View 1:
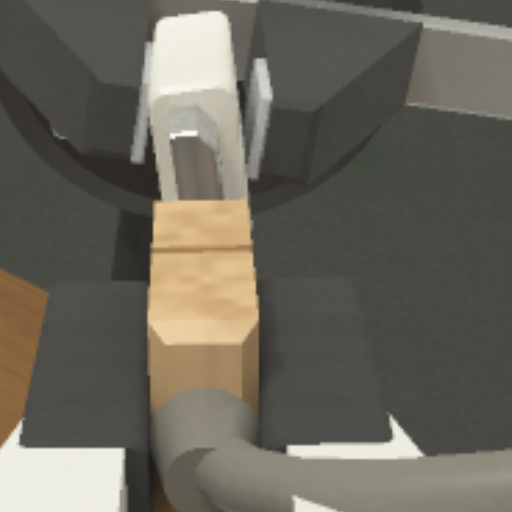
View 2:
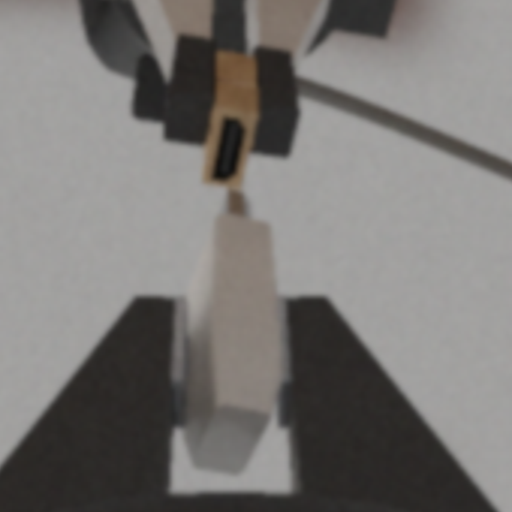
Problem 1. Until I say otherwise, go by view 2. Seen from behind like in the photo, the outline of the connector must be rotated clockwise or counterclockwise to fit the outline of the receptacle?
counterclockwise
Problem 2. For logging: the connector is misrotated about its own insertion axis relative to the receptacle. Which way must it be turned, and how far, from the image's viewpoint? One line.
counterclockwise 6 degrees
